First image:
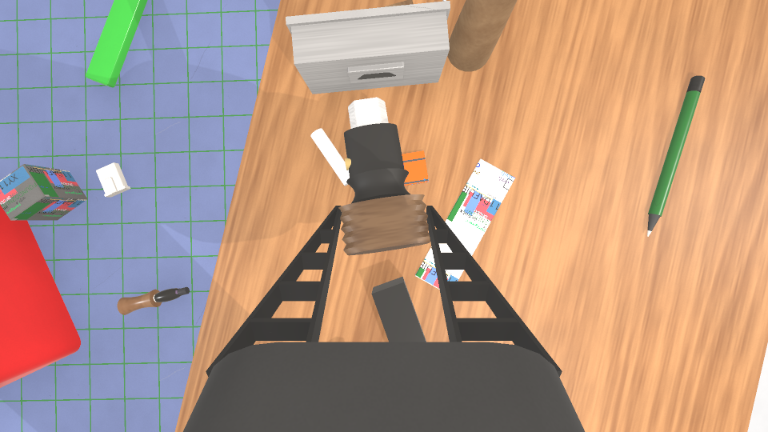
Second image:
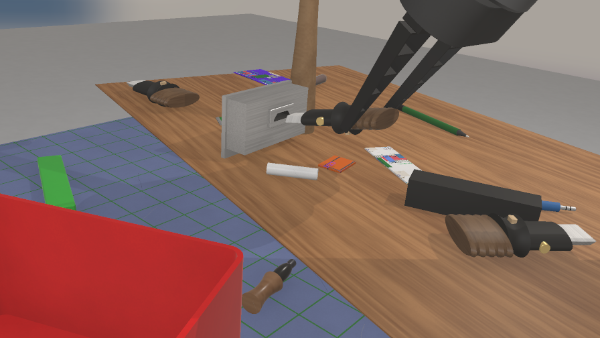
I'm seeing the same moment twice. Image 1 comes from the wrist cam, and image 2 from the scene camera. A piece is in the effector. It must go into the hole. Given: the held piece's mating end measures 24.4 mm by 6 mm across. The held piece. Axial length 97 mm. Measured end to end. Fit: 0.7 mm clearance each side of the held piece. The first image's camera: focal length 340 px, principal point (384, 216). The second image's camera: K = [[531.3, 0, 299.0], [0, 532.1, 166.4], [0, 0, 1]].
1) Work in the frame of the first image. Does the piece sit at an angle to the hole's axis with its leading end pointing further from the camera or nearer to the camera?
further
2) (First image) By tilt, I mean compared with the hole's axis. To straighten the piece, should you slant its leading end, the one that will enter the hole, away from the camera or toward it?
toward
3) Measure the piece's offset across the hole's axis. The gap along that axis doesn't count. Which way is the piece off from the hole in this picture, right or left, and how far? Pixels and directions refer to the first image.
Left, 8.3 mm
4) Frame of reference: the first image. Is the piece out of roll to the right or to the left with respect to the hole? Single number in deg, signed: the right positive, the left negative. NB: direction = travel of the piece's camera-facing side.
+1
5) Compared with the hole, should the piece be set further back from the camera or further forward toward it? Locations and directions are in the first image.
Further back
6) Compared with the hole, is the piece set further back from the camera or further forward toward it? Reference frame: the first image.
Further forward
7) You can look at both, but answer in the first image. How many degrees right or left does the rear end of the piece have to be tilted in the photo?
4° left.
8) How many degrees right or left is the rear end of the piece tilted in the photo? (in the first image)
4° right.
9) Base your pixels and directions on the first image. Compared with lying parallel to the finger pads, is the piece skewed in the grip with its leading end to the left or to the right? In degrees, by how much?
left, 9°
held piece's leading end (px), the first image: (365, 101)
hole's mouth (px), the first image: (376, 75)
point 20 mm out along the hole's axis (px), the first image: (379, 105)
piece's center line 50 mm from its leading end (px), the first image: (377, 173)
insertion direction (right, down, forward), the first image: [-0.09, -1.00, 0.02]
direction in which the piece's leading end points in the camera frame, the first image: [-0.15, -0.96, 0.23]
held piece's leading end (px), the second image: (292, 117)
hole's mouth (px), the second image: (282, 115)
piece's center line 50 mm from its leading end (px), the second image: (338, 117)
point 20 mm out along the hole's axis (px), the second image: (298, 120)
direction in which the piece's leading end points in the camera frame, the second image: [-0.84, -0.07, 0.55]
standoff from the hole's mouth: 17.9 mm
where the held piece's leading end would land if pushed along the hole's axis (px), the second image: (277, 112)
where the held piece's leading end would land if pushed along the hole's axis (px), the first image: (363, 73)
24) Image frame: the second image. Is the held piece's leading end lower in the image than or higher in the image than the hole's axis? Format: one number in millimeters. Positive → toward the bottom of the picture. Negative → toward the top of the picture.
-1.3
